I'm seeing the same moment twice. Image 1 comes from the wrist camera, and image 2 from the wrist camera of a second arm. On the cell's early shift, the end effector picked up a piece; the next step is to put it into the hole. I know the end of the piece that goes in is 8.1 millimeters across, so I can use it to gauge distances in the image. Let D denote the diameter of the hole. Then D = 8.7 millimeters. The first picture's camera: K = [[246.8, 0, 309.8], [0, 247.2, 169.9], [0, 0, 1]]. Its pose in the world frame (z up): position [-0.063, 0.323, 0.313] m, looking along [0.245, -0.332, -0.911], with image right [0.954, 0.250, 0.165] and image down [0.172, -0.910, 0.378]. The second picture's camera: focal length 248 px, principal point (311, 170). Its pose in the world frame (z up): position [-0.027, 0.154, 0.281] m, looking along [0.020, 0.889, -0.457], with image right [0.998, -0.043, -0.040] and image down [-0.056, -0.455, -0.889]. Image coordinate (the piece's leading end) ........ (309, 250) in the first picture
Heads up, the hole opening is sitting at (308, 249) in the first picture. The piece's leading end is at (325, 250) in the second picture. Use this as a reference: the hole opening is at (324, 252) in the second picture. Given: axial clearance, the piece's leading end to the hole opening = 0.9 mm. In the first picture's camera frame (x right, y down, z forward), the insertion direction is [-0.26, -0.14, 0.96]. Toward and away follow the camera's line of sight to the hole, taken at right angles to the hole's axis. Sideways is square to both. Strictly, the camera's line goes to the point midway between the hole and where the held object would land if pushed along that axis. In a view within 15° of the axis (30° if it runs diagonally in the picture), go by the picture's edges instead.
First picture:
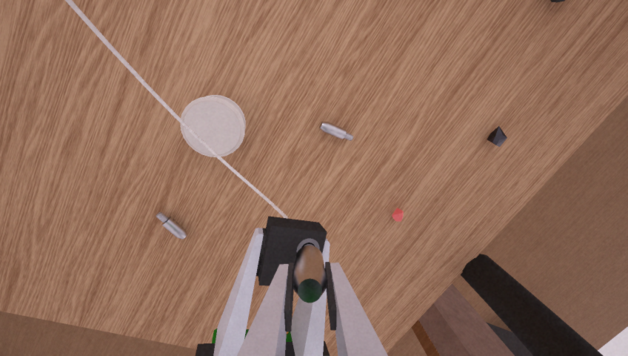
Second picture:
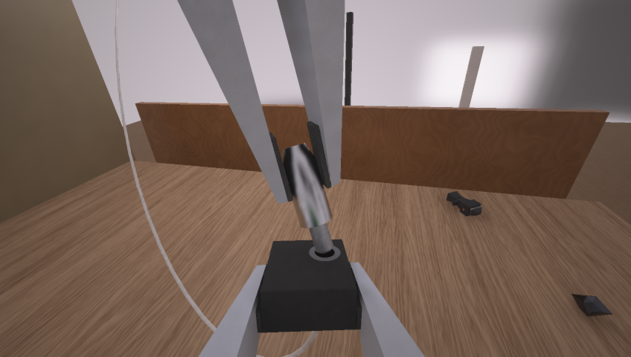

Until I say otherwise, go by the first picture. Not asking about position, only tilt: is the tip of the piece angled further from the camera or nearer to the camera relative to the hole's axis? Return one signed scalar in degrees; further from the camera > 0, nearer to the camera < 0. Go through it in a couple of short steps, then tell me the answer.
Tip at (309, 250)
30 mm back along its center line: (309, 272)
If it were straight, that would be at (325, 280)
The difference has a component of 13.6 px nearer to the camera
At about 1.91 px/mm, that's 13.6 / 1.91 = 7.1 mm
Its tail end leans asin(7.1 / 30) = 14° that way, so its tip points further from the camera
So: 14
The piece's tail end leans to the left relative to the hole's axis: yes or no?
yes
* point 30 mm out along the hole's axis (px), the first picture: (324, 278)
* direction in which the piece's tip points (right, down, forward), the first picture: [-0.01, -0.01, 1.00]
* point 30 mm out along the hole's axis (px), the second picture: (324, 186)
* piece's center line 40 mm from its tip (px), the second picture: (298, 162)
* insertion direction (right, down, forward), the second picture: [0.01, 0.98, 0.22]
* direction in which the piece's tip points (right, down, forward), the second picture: [0.28, 0.95, 0.13]
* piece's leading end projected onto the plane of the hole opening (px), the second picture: (325, 252)
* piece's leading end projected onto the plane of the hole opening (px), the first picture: (308, 249)
